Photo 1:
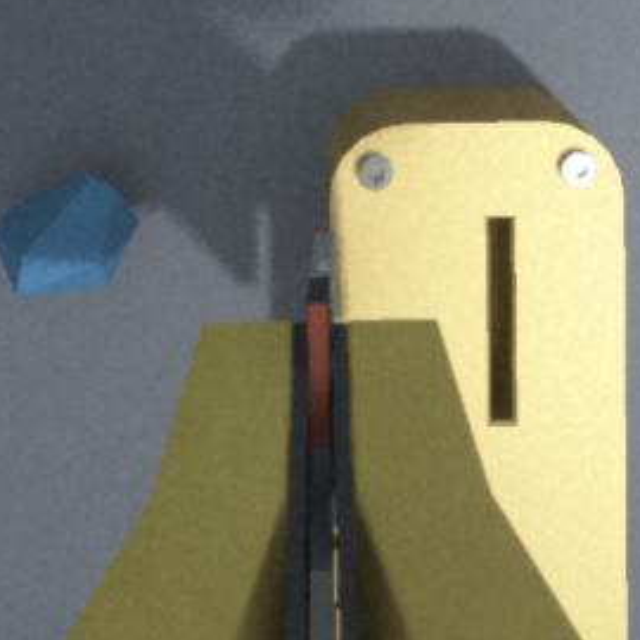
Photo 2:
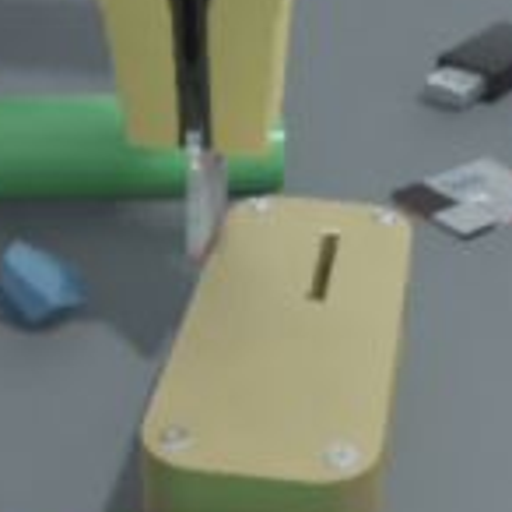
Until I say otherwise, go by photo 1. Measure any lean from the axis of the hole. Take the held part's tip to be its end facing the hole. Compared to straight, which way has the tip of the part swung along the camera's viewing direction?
Away from the camera

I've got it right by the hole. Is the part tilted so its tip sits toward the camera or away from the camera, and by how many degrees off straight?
Tip away from the camera, 6°

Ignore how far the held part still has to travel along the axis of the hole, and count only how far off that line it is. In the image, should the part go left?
No
